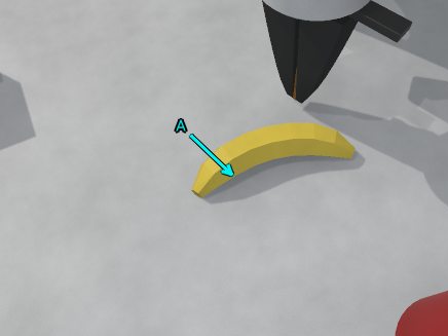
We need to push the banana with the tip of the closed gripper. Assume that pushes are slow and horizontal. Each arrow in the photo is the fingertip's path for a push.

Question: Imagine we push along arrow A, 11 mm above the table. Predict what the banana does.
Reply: It slides, and turns counterclockwise by about 25° (seen from above).
